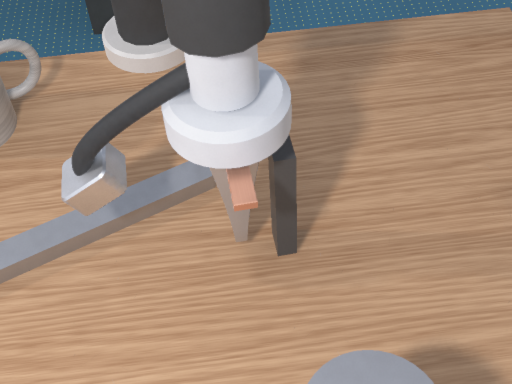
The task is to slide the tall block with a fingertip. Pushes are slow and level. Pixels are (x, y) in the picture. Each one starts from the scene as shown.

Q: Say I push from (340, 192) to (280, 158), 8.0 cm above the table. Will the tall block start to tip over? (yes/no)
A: yes

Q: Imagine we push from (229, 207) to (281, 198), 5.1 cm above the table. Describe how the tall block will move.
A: It starts to tip over.
